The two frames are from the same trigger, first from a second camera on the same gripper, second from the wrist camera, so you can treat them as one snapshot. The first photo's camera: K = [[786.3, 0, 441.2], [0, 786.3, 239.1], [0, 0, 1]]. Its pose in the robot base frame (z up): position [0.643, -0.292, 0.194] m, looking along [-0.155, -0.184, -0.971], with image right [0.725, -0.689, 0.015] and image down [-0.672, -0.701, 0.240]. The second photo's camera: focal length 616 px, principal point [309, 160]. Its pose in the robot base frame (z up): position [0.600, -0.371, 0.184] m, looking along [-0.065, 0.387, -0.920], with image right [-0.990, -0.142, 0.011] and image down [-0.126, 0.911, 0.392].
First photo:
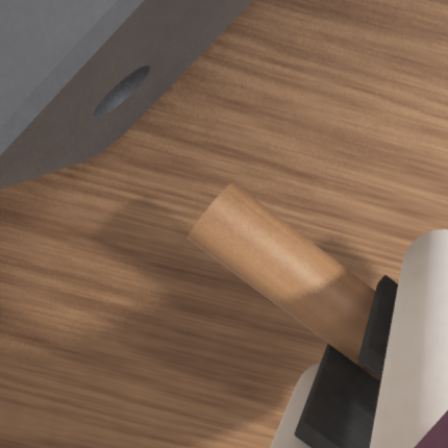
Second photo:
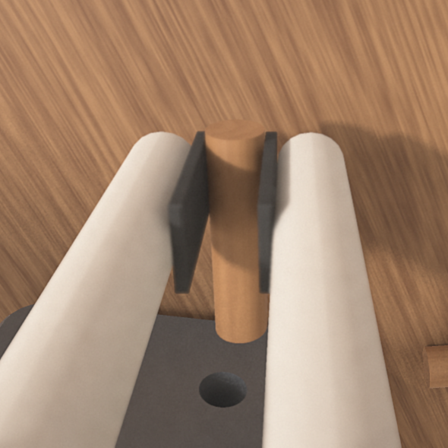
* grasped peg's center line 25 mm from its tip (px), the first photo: [342, 309]
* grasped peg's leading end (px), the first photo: [210, 210]
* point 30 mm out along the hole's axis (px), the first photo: [267, 231]
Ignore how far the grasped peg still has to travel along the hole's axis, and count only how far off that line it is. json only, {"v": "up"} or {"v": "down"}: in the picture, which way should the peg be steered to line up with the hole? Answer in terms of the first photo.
{"v": "up"}
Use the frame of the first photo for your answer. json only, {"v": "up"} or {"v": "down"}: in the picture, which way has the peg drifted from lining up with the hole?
{"v": "down"}
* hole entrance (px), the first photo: [122, 91]
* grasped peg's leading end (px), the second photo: [241, 326]
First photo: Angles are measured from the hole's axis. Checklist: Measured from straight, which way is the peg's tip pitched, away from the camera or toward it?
The tip is pitched 3° away from the camera.
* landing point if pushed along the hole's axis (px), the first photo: [100, 105]
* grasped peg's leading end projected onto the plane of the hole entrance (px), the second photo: [232, 403]
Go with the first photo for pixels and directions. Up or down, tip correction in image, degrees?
Up 7°
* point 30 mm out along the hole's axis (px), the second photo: [235, 280]
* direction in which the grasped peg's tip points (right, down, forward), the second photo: [-0.02, 0.92, 0.40]
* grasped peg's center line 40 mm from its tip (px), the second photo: [235, 152]
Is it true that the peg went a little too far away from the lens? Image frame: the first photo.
No
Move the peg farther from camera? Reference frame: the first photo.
Yes
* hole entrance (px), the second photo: [223, 389]
